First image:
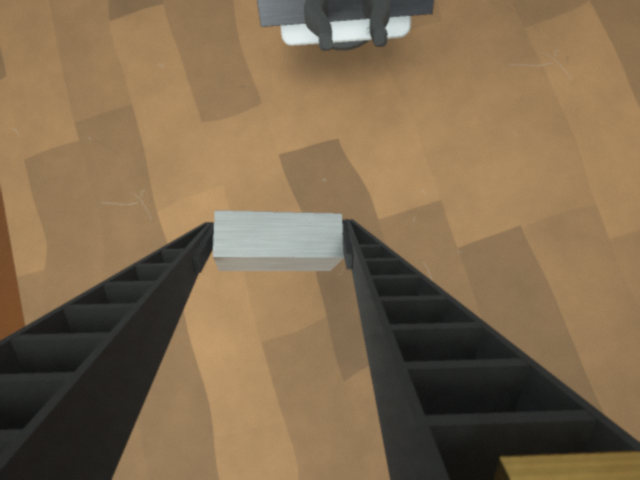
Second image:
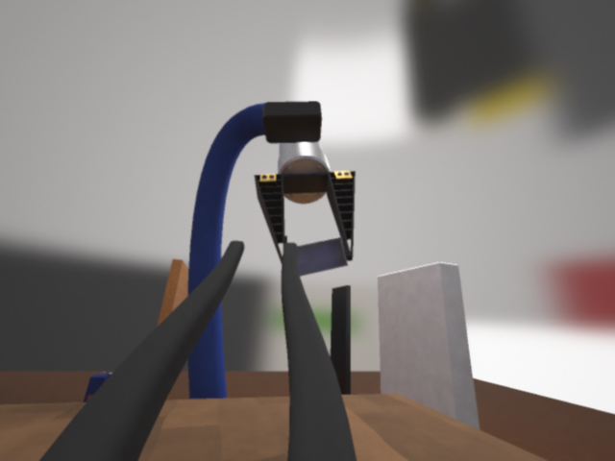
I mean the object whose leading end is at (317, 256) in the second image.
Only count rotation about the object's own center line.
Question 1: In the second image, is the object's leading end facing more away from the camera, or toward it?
Toward
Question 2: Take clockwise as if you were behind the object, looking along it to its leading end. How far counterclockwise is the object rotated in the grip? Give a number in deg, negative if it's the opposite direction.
-9
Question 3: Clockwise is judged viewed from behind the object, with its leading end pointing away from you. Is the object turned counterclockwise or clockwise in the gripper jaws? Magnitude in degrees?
Clockwise, 9°
